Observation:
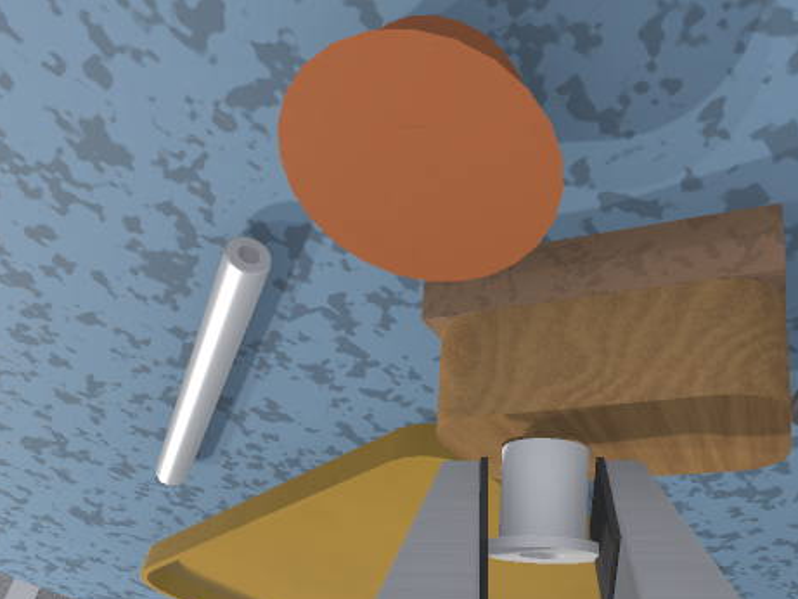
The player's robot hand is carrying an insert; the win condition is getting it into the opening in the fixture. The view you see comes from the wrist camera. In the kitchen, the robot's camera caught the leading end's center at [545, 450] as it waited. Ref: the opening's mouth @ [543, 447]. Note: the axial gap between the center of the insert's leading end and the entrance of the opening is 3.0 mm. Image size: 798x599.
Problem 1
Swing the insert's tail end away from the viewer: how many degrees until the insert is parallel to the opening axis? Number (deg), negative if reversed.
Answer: -2

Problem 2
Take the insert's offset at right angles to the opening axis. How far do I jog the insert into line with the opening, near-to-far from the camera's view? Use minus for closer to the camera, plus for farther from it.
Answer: +7.7 mm
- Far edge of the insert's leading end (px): [545, 461]
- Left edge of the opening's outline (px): [501, 447]
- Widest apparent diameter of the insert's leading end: 86 px
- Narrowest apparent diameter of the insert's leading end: 23 px
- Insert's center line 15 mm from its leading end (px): [542, 527]
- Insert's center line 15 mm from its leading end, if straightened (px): [544, 527]
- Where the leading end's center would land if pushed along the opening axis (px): [545, 435]
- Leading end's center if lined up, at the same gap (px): [542, 462]
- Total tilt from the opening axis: 2 degrees
